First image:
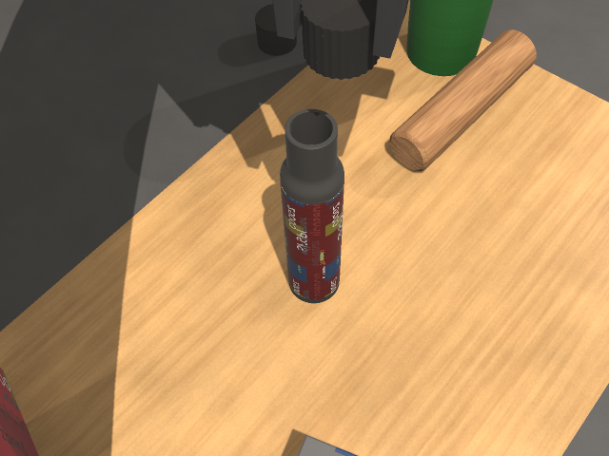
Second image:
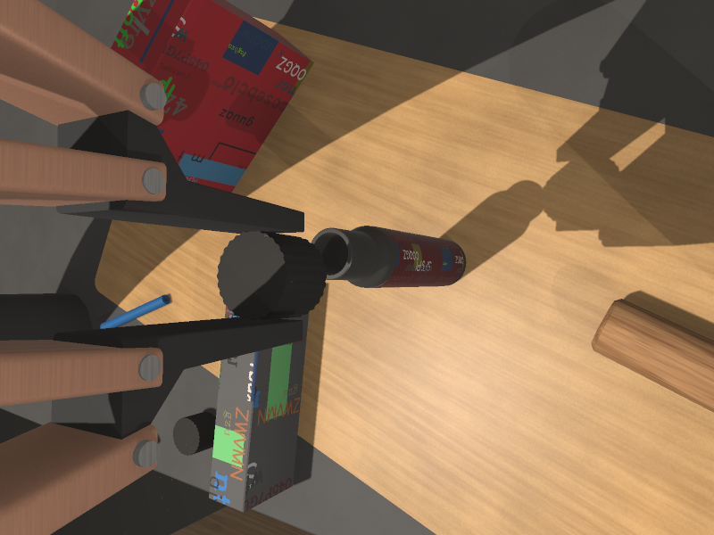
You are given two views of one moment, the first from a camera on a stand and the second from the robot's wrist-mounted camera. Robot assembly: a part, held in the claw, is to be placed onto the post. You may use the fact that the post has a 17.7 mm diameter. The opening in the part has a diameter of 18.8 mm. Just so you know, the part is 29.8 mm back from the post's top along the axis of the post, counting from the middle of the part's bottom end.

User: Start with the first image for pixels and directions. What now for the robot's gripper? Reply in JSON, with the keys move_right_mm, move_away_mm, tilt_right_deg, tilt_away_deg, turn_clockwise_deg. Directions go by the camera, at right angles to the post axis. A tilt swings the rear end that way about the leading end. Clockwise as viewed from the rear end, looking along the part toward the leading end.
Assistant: {"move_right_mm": -9.4, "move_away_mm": -4.3, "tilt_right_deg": 1, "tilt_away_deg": 0, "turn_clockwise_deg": 0}

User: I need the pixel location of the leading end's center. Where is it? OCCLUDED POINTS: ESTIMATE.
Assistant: (341, 51)

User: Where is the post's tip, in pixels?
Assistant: (311, 128)

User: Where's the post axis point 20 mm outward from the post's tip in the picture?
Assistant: (310, 85)

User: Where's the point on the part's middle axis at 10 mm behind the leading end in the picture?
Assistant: (341, 25)

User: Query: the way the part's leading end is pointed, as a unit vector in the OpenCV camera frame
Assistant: [0.04, 0.54, 0.84]

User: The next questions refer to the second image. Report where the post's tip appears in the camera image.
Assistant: (329, 253)

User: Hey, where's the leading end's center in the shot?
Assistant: (292, 277)

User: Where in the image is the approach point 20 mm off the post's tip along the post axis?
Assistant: (294, 251)

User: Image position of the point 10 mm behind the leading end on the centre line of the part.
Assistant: (270, 276)

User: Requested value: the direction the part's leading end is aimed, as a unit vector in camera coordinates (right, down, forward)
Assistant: [0.50, 0.04, 0.87]

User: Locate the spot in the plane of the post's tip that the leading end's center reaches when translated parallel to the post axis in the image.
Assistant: (346, 277)

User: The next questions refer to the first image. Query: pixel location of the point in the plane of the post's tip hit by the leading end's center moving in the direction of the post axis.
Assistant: (339, 118)

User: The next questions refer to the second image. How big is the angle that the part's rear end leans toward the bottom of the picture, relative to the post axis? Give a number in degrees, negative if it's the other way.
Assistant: -1

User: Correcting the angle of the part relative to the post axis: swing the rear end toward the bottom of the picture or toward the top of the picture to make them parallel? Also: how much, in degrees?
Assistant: 1° down
